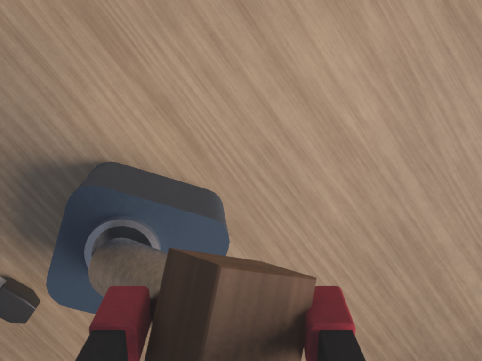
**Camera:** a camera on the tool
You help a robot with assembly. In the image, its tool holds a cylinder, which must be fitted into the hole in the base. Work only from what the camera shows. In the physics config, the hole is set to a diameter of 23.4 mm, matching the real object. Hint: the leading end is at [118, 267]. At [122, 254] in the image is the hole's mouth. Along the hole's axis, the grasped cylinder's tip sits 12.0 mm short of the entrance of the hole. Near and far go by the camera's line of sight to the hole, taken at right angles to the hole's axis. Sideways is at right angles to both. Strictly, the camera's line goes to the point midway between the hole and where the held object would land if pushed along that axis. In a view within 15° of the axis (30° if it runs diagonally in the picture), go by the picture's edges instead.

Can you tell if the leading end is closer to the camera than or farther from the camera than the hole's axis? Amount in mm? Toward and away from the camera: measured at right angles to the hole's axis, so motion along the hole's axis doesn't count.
0.1 mm closer

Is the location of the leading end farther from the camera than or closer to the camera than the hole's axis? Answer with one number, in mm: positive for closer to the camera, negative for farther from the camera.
+0.1

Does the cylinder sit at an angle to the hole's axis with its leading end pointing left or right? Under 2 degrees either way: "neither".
Left

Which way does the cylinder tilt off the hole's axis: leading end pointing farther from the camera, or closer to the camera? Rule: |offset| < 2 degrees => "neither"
Farther

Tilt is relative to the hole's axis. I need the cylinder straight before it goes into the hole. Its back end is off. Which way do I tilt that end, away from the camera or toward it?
Away from the camera.

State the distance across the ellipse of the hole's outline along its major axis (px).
62

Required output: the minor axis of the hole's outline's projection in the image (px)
55

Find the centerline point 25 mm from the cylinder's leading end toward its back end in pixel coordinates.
[149, 283]

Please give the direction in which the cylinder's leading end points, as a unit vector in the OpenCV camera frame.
[-0.60, -0.05, 0.80]

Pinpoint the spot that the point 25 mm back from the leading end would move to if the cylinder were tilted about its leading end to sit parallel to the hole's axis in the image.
[106, 302]

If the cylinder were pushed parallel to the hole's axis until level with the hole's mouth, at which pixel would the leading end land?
[123, 254]
